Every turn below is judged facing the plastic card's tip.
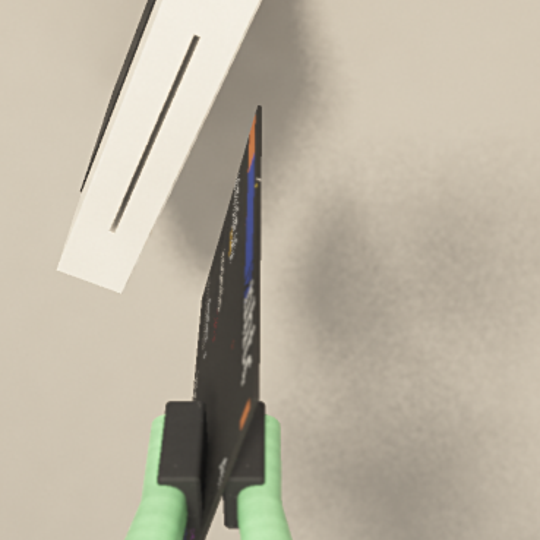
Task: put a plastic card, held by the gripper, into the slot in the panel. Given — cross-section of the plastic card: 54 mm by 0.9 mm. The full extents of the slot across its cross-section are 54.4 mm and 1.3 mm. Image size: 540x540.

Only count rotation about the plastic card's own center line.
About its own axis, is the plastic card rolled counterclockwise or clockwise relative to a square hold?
Counterclockwise

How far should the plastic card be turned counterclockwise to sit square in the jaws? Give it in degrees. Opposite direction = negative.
-15
